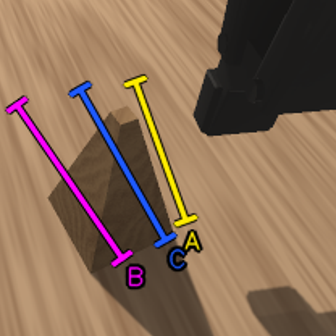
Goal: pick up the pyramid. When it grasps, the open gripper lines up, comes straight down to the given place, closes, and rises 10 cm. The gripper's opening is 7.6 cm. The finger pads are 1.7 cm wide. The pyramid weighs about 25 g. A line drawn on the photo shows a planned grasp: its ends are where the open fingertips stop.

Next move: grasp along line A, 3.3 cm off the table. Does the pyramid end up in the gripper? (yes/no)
no
